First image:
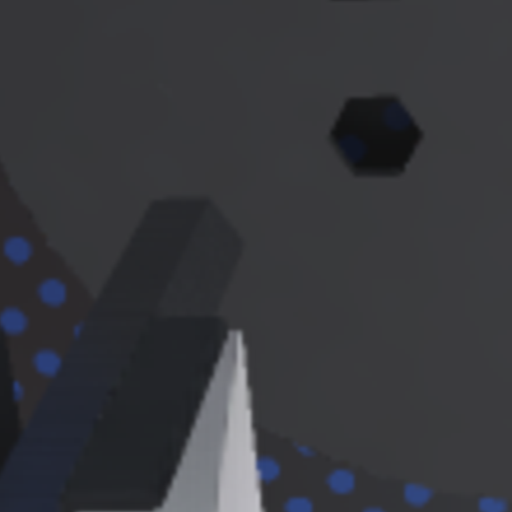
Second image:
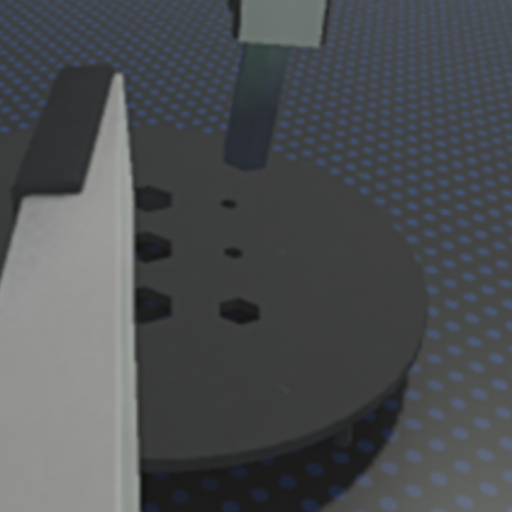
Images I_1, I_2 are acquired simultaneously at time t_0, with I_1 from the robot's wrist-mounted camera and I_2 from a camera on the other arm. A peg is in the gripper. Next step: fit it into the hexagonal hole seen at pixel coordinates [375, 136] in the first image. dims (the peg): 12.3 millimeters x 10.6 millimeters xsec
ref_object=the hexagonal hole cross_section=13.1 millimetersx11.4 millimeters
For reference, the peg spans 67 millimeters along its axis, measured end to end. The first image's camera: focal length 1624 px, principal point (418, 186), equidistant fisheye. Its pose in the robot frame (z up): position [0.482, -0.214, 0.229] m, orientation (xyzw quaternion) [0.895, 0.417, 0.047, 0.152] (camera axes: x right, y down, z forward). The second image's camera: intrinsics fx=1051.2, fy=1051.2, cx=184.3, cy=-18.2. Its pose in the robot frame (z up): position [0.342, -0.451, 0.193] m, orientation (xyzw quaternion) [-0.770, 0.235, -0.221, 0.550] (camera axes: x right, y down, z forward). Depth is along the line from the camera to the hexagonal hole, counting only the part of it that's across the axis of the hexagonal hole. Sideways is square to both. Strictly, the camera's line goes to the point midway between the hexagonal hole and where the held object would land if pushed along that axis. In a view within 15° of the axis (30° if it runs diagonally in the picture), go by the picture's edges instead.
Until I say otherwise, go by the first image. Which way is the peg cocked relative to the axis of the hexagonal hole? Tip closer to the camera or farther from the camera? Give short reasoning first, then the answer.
If it were straight, the peg would be seen about 23° from end-on
It's seen about 28° from end-on
Its tail end leans 28 - 23 = 5° farther from the camera, so its tip points closer to the camera
Answer: Closer
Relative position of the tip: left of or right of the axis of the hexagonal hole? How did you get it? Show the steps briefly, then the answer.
Tip at (189, 242), hexagonal hole at (375, 136)
Gap along the axis ≈ 54.5 mm
Pushed straight in, it lands at (259, 104)
Its miss has a component of 119.8 px left
Scale that way ≈ 7.34 px/mm
Offset = 119.8 / 7.34 = 16.3 mm
Answer: Left
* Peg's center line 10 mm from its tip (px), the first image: (168, 284)
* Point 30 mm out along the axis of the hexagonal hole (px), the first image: (358, 208)
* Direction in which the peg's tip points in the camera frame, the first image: [0.08, -0.39, 0.92]
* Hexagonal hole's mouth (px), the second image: (239, 311)
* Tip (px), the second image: (243, 160)
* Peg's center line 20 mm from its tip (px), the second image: (258, 90)
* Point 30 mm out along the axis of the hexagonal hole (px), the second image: (250, 216)
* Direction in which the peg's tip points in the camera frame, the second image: [-0.16, 0.93, 0.33]
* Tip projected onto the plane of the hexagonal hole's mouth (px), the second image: (223, 344)
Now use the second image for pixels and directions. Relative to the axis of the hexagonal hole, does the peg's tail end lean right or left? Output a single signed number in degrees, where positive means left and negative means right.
-5
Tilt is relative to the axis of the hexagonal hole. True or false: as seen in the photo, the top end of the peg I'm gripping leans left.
False
